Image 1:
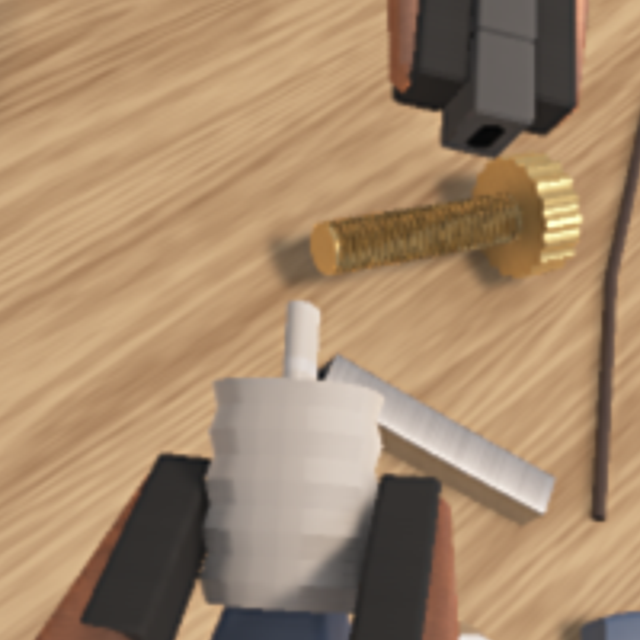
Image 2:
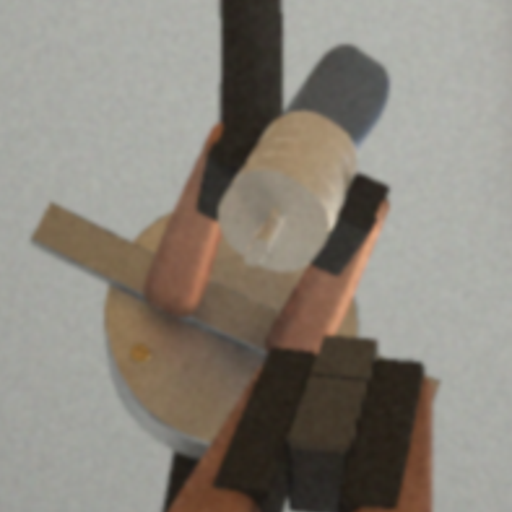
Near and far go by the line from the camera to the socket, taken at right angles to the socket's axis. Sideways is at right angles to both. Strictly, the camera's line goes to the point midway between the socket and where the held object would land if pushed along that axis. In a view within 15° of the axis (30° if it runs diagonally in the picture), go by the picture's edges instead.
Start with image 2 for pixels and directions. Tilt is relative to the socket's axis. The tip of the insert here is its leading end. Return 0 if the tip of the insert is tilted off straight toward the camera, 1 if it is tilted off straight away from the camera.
1
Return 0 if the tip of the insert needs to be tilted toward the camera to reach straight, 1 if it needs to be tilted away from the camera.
0
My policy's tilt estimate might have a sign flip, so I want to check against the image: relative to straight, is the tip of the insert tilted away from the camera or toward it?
The tip is tilted away from the camera.
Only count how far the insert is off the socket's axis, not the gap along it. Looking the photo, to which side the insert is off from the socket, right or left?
Left
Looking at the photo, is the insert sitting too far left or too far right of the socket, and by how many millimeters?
Too far left, 17 mm
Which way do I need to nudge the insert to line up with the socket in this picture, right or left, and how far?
Right, 17 mm
